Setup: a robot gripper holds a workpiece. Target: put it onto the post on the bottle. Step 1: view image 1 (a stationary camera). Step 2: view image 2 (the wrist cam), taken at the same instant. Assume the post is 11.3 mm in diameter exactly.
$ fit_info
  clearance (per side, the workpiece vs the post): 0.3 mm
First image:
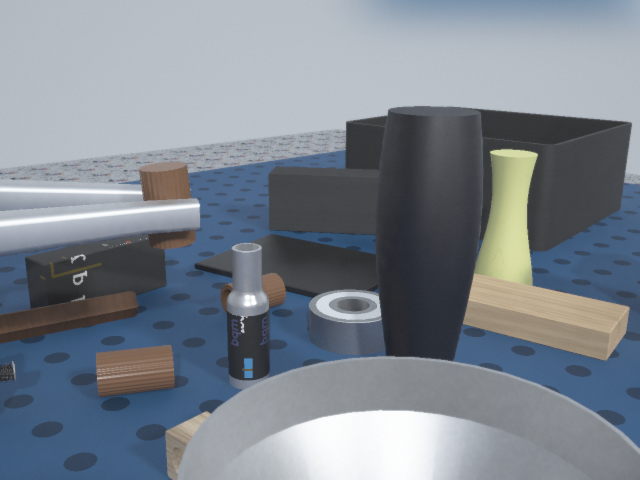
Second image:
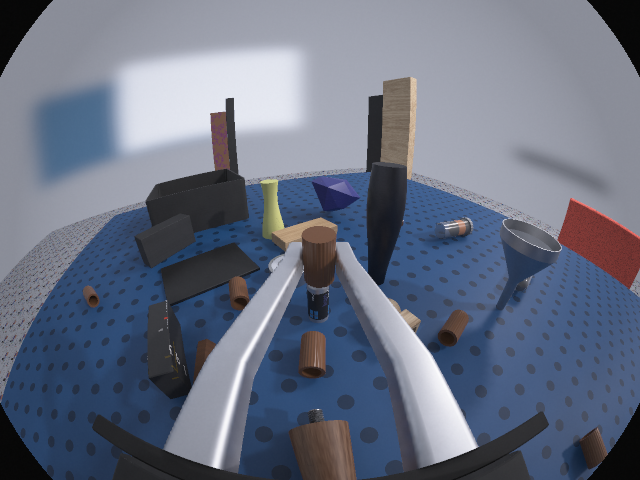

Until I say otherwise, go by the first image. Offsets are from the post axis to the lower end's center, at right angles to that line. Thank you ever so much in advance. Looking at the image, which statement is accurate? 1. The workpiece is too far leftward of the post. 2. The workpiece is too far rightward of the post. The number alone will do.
1
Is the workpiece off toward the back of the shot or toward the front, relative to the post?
Toward the front
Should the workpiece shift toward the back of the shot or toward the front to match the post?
Toward the back
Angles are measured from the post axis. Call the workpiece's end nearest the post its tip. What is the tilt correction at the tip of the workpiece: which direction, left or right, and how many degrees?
Left, 4°
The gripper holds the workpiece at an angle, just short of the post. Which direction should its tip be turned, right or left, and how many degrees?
Left, 4 degrees
